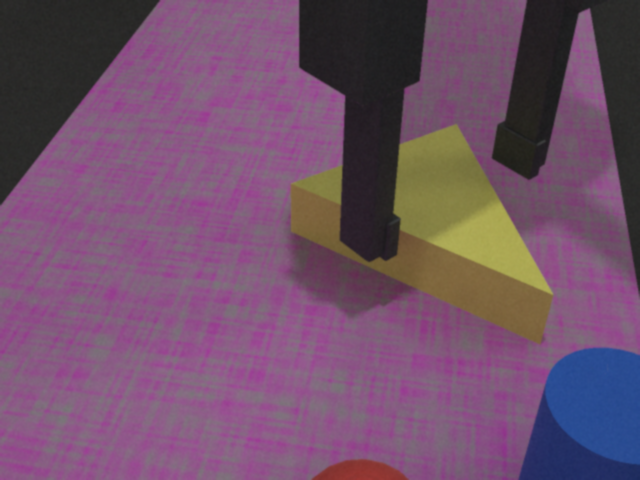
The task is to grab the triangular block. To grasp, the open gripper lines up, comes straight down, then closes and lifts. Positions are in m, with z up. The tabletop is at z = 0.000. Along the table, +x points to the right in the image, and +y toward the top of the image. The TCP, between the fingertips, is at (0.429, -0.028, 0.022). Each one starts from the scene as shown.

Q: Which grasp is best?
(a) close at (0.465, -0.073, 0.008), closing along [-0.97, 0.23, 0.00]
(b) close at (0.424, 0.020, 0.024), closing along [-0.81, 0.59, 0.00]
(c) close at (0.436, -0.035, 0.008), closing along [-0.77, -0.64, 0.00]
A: (c)
